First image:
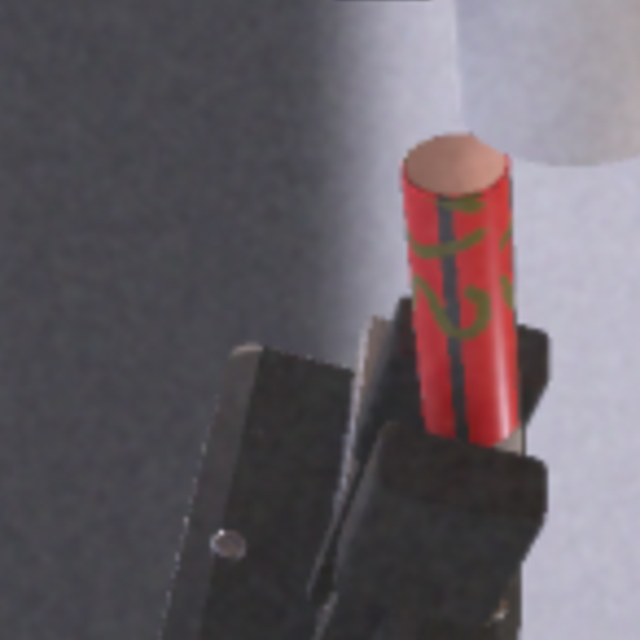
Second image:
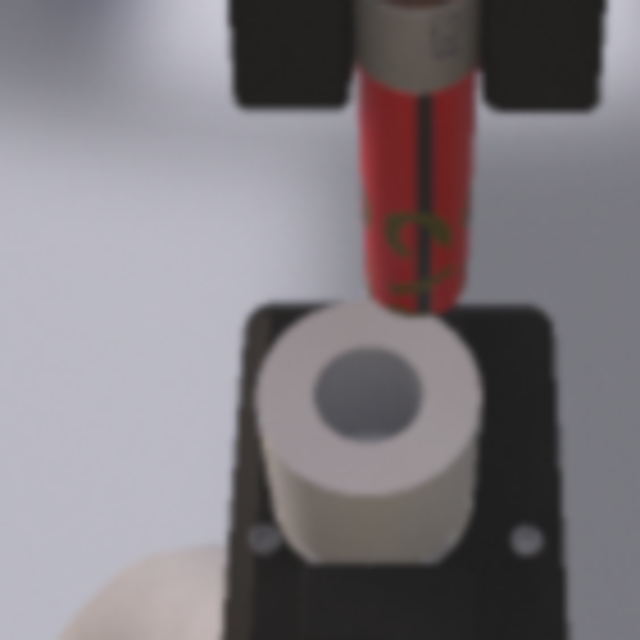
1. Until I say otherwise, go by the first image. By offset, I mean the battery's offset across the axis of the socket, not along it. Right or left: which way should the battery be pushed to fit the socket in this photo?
It should be pushed to the right.
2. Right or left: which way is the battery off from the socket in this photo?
It's off to the left.
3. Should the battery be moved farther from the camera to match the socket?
Yes
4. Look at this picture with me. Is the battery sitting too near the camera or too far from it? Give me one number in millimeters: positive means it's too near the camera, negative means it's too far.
+4 mm
